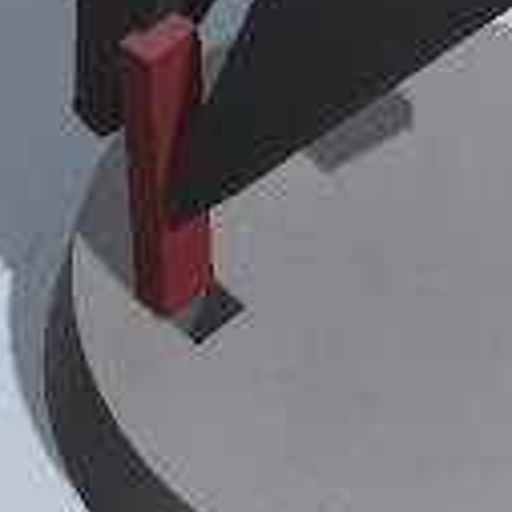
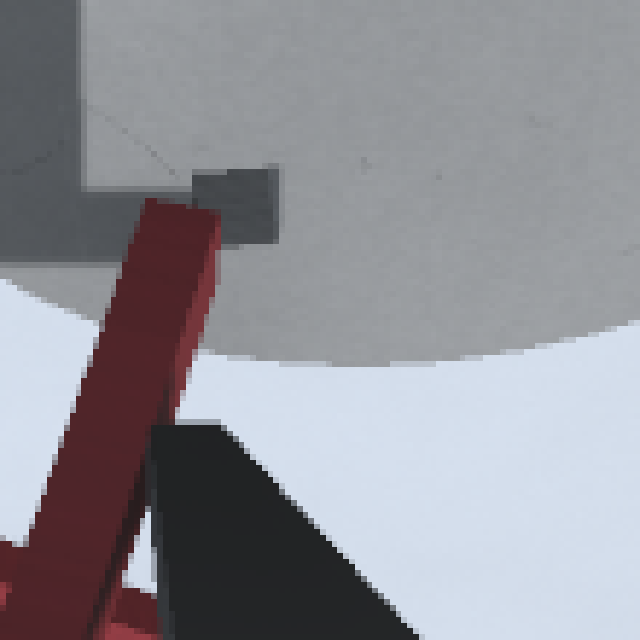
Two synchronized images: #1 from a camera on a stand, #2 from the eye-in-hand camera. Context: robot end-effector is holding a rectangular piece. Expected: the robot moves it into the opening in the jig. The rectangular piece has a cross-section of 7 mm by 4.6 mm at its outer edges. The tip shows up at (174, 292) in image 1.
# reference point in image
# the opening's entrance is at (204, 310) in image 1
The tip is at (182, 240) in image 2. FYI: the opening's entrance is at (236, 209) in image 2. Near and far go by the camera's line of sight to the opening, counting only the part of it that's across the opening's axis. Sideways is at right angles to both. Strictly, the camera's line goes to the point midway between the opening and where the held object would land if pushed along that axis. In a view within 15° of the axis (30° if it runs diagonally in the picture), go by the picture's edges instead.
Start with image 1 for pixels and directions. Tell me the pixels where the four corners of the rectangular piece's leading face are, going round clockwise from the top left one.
(135, 300), (182, 265), (213, 284), (166, 319)
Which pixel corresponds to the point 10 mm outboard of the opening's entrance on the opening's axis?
(223, 258)
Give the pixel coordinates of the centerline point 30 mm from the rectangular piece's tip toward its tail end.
(161, 79)
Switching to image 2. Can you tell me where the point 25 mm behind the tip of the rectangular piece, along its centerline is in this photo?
(66, 588)
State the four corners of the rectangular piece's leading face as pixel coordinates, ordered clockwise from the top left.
(146, 197), (221, 212), (218, 281), (146, 266)
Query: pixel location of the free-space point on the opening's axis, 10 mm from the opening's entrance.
(253, 343)
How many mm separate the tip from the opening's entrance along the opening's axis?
0.9 mm
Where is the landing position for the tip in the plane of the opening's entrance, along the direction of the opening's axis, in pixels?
(181, 228)
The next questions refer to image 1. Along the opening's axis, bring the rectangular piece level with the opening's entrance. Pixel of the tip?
(173, 297)
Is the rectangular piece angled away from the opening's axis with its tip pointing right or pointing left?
Right
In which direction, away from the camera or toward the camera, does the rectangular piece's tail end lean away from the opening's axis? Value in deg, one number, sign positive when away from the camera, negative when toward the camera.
9
